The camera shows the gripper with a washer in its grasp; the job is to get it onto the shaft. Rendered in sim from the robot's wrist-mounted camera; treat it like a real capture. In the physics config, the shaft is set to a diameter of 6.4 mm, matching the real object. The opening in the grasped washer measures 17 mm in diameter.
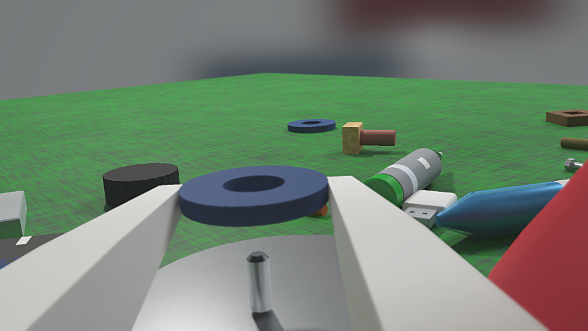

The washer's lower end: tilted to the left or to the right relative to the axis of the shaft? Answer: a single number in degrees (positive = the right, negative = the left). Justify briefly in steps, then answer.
Lower end at (255, 201)
10 mm back along its center line: (252, 166)
If it were straight, that would be at (252, 166)
The difference has a component of 0.1 px to the left
At about 3.73 px/mm, that's 0.1 / 3.73 = 0.0 mm
Its back end leans asin(0.0 / 10) = 0° that way
Final answer: 0
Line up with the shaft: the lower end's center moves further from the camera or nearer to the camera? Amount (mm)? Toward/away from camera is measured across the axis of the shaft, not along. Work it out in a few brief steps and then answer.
Lower end at (255, 201), shaft at (257, 253)
Gap along the axis ≈ 14.5 mm
Pushed straight on, it lands at (258, 251)
Its miss has a component of 1.9 px further from the camera
Scale that way ≈ 1.38 px/mm
Offset = 1.9 / 1.38 = 1.4 mm
Final answer: nearer, 1.4 mm
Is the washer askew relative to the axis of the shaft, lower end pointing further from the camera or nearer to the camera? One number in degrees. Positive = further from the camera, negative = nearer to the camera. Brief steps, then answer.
If it were straight, the washer would be seen about 73° from end-on
It's seen about 73° from end-on
Its back end leans 73 - 73 = 0°
Final answer: 0
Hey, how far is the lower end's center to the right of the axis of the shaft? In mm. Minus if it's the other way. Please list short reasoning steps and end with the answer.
Lower end at (255, 201), shaft at (257, 253)
Gap along the axis ≈ 14.5 mm
Pushed straight on, it lands at (258, 251)
Its miss has a component of 1.7 px to the right
Scale that way ≈ 3.61 px/mm
Offset = 1.7 / 3.61 = 0.5 mm
Final answer: 0.5
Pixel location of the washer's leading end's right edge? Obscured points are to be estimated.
(328, 195)
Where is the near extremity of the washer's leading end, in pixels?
(257, 226)
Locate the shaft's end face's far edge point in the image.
(257, 251)
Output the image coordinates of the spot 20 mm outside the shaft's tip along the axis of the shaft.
(252, 183)
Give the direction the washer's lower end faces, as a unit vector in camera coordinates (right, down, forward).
[0.06, 0.97, 0.23]
